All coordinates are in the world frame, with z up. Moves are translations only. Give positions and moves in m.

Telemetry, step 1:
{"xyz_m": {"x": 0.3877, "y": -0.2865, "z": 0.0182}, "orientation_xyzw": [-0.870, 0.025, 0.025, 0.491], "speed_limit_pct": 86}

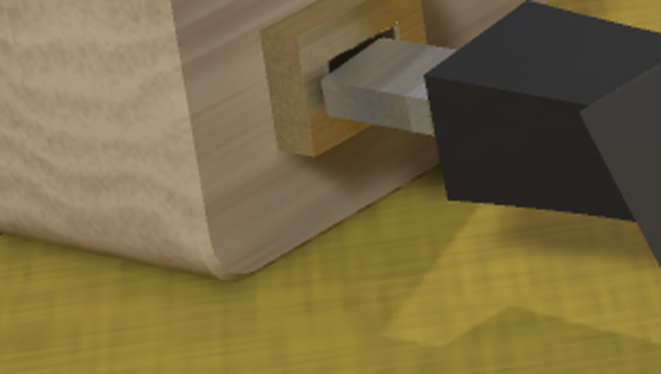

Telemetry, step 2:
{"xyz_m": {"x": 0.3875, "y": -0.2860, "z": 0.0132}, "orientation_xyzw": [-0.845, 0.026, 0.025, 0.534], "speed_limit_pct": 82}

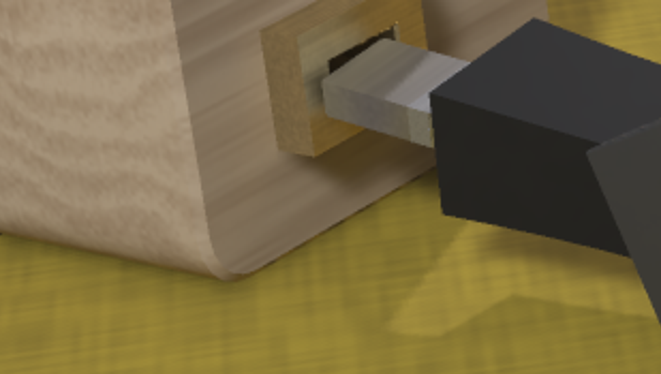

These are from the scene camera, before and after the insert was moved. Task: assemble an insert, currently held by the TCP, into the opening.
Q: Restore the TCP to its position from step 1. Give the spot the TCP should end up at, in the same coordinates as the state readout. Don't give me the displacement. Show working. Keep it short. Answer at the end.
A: Now at {"x": 0.3875, "y": -0.2860, "z": 0.0132}
Move by {"x": 0.0002, "y": -0.0005, "z": 0.0050}
x: 0.3875 + 0.0002 = 0.3877
y: -0.2860 - 0.0005 = -0.2865
z: 0.0132 + 0.0050 = 0.0182
=> {"x": 0.3877, "y": -0.2865, "z": 0.0182}
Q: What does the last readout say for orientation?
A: [-0.845, 0.026, 0.025, 0.534]
